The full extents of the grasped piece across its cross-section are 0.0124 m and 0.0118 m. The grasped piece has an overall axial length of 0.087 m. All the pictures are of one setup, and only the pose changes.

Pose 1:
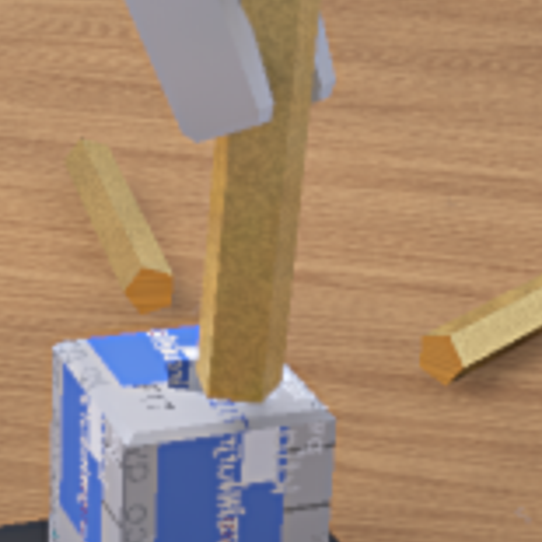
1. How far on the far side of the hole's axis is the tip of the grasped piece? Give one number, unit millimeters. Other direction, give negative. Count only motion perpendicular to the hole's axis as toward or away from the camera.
-14.8
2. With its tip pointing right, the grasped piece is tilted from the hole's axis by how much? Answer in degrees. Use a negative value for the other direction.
-2
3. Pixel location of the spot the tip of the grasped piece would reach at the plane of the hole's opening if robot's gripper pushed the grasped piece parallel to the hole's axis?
(235, 421)

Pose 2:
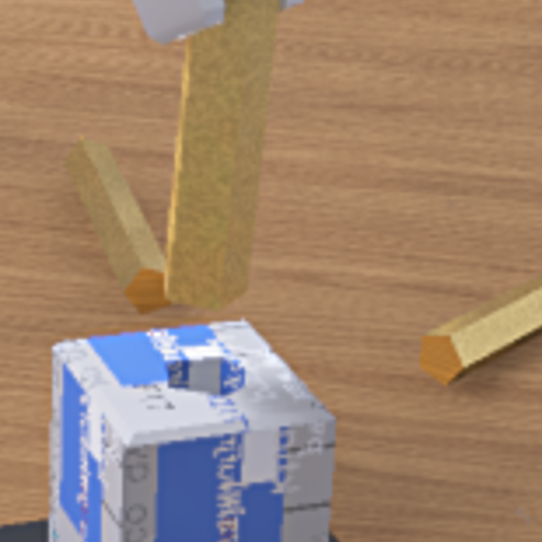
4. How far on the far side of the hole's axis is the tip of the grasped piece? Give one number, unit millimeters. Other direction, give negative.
-4.1
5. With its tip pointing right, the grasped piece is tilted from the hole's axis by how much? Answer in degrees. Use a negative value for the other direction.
-3
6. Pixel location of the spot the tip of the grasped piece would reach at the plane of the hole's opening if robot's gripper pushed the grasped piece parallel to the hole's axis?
(197, 387)

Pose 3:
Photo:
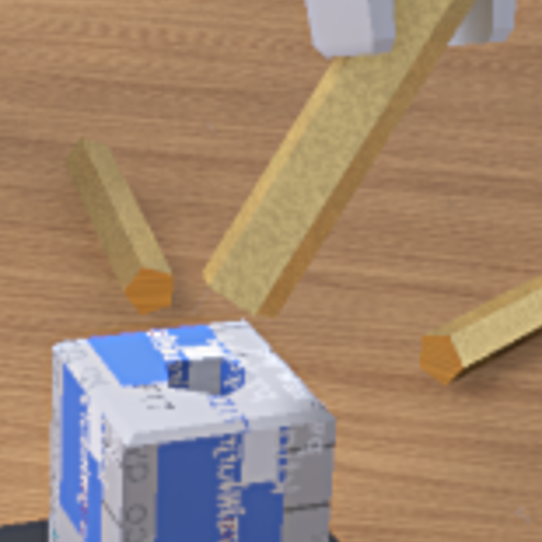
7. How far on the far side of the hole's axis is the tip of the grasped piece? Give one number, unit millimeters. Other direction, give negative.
-8.1
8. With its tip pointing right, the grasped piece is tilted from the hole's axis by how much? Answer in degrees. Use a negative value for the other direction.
-29
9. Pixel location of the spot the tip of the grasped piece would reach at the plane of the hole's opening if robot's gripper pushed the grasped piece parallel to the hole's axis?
(231, 400)

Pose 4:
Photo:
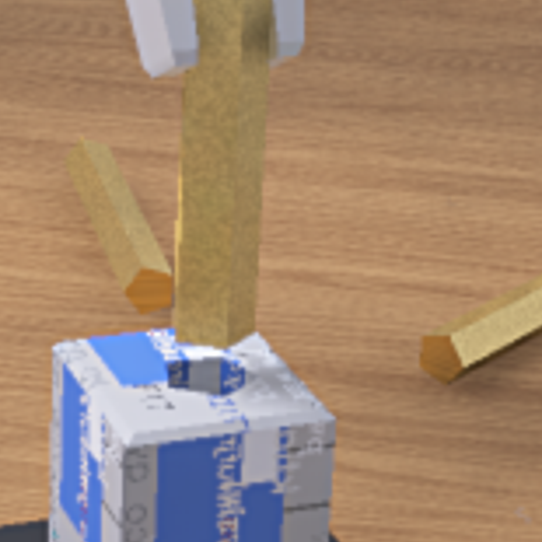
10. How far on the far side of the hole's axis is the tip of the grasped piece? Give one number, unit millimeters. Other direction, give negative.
0.0
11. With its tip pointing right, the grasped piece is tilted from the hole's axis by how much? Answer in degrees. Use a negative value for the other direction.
0
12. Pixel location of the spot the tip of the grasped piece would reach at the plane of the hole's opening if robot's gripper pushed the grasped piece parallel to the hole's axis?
(208, 375)

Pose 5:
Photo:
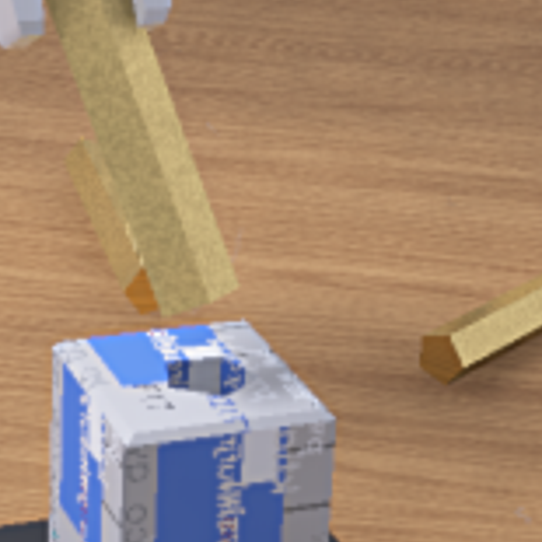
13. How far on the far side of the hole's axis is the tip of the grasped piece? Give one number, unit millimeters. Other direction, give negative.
-1.0
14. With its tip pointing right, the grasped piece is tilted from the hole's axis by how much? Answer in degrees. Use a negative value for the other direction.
23
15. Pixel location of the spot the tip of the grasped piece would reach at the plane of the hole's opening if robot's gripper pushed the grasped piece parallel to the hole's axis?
(194, 377)

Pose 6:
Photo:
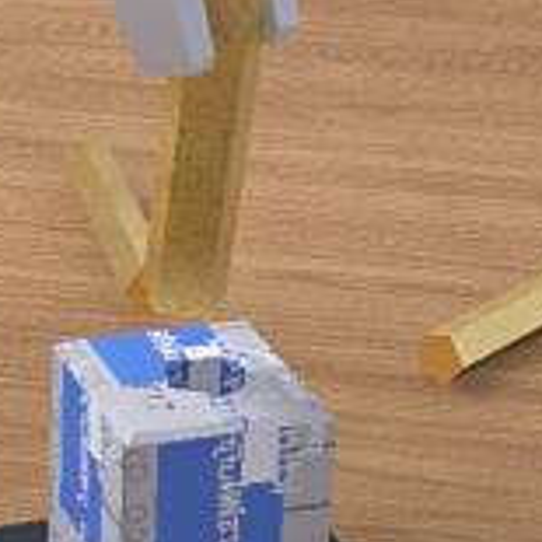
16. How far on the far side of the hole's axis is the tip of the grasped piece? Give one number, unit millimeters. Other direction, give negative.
-0.8
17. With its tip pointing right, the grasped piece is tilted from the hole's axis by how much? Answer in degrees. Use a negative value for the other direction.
-4
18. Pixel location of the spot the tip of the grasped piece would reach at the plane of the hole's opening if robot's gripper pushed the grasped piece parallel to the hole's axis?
(179, 376)

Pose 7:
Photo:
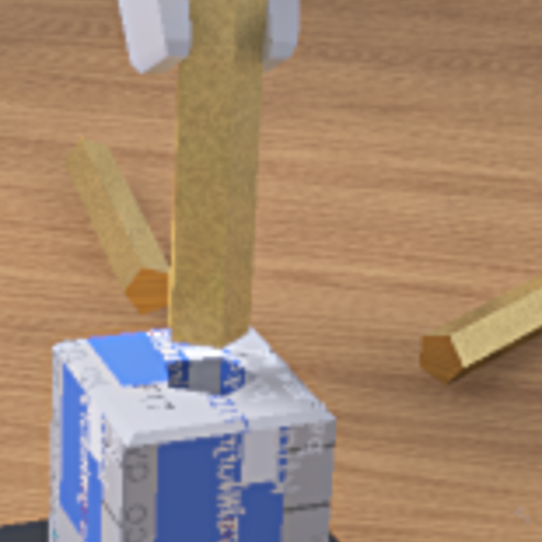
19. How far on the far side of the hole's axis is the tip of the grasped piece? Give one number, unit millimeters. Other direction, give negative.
0.0
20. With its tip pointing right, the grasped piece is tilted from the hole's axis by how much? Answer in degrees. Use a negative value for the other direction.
0
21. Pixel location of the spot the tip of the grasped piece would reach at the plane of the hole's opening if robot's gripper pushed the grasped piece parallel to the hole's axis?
(203, 375)
